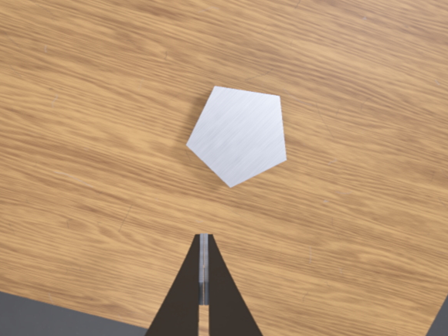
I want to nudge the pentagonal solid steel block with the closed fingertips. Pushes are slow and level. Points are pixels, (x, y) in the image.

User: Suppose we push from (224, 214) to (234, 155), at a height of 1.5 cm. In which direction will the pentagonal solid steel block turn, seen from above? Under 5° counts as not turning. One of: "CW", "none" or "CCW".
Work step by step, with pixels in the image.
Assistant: In the image, it goes mostly up.
The center of mass is at (237, 134).
The push's line passes through the center of mass.
Pushing up, through the center of mass, slides it with almost no turn.
Answer: none
